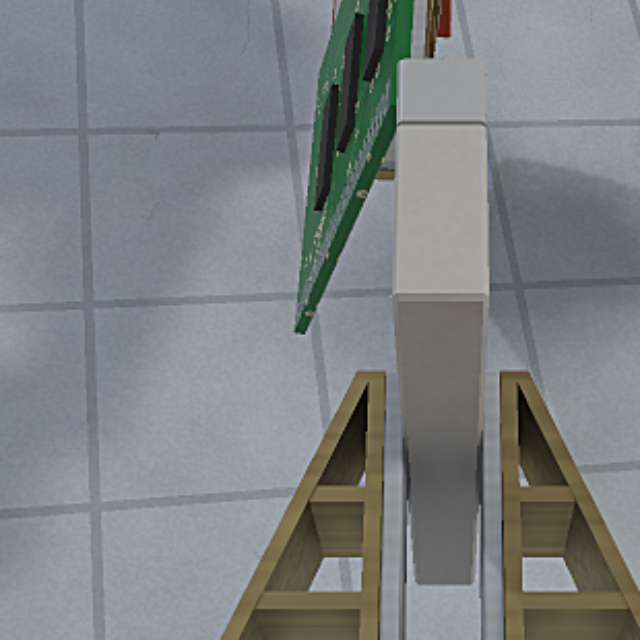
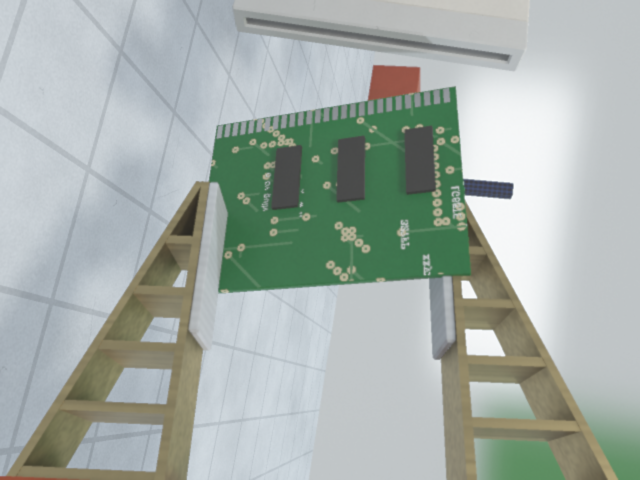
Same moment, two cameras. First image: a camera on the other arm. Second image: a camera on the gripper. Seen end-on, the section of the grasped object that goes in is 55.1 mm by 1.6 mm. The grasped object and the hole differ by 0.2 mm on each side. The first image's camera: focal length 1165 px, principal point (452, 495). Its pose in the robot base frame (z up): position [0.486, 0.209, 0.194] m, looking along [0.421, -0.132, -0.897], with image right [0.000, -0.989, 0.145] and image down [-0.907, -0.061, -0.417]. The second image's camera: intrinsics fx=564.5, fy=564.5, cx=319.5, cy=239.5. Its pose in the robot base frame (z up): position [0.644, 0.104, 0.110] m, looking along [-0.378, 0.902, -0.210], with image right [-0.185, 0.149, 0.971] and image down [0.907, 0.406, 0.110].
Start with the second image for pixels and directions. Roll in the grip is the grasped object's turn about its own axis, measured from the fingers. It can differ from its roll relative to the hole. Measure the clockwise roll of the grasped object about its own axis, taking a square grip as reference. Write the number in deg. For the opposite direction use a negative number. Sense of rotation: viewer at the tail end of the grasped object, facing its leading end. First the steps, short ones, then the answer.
Across its leading end, its midline runs from (221, 126) to (452, 88)
Square in the fingers, that would run from (210, 104) to (450, 112)
So it's rolled about 17° counterclockwise
So: -17
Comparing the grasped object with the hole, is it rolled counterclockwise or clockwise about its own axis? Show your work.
Across its leading end, its midline runs from (221, 126) to (452, 88)
Matched to the hole, that would run from (210, 104) to (450, 112)
So it's rolled about 17° counterclockwise
So: Counterclockwise
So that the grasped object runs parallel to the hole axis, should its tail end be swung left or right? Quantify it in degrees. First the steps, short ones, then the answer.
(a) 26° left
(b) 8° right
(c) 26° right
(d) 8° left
Leading end at (329, 108)
30 mm back along its center line: (324, 228)
If it were straight, that would be at (303, 229)
The difference has a component of 20.9 px right
At about 4.96 px/mm, that's 20.9 / 4.96 = 4.2 mm
Its tail end leans asin(4.2 / 30) = 8° that way, so its leading end points left
So: d
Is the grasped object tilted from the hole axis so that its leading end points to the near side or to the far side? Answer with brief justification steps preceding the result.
If it were straight, the grasped object would be seen about 55° from end-on
It's seen about 51° from end-on
Its tail end leans 55 - 51 = 4° to the near side, so its leading end points to the far side
So: Far side
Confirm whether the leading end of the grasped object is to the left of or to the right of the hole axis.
Left
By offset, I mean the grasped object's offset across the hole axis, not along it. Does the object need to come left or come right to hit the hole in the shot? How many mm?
Right, 6.5 mm
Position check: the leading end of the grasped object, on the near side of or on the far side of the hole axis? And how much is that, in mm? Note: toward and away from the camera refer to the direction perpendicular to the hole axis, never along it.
12.8 mm to the far side
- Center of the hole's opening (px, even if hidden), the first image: (443, 273)
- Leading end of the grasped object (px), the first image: (339, 242)
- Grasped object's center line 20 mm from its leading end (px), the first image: (352, 94)
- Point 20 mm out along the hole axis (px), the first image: (444, 128)
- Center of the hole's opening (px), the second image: (374, 40)
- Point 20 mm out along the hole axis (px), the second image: (359, 119)
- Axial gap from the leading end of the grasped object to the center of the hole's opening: 9.9 mm
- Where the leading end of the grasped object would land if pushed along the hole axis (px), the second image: (337, 73)
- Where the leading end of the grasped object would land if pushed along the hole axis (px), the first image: (336, 314)
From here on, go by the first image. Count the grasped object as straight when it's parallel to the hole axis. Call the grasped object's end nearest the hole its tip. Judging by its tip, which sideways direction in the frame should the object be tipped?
Right
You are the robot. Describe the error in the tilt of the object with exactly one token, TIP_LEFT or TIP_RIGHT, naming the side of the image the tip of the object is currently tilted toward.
TIP_LEFT
